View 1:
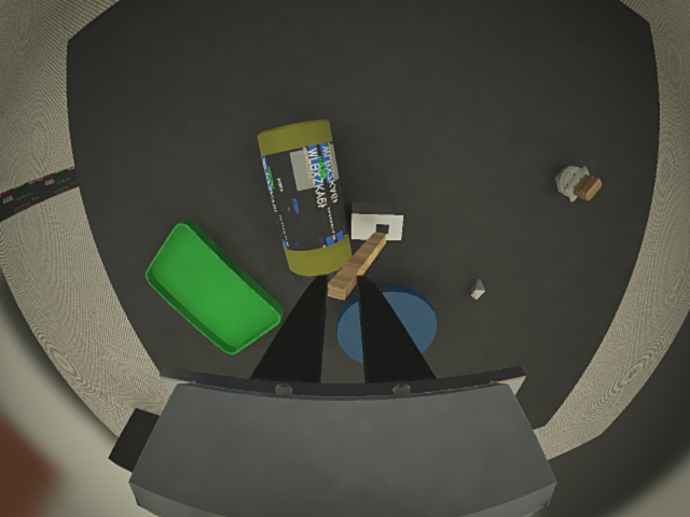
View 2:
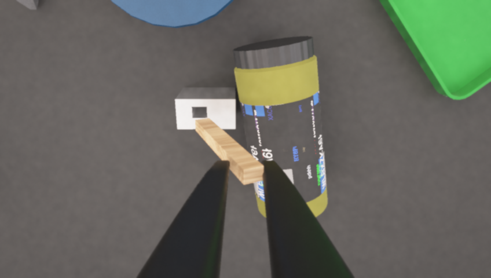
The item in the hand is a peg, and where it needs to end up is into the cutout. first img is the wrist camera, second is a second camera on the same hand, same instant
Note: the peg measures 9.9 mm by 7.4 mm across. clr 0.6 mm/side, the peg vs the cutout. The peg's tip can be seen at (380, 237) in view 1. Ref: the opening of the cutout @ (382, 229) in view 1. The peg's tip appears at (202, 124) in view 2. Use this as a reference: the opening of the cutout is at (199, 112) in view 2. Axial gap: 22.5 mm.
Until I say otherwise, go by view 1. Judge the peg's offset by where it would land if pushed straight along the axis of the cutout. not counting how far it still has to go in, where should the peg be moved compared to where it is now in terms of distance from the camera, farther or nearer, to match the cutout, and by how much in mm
farther, 2.6 mm
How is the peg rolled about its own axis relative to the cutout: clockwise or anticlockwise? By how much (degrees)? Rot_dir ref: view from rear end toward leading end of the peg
1° anticlockwise
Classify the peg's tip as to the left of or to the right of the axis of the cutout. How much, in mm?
3.5 mm left
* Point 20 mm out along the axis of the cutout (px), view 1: (384, 237)
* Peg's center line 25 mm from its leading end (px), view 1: (370, 249)
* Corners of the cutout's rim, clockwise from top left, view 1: (376, 224), (389, 224), (388, 234), (375, 233)
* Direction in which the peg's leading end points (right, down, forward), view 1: [0.40, -0.41, 0.82]
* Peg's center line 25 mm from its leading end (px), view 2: (214, 135)
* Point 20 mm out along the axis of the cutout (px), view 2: (196, 121)
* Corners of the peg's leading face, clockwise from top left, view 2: (194, 119), (209, 117), (209, 128), (195, 130)
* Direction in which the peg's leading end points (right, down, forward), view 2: [-0.40, -0.32, 0.86]
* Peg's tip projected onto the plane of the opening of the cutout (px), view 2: (205, 114)
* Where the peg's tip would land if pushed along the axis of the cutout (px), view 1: (377, 227)
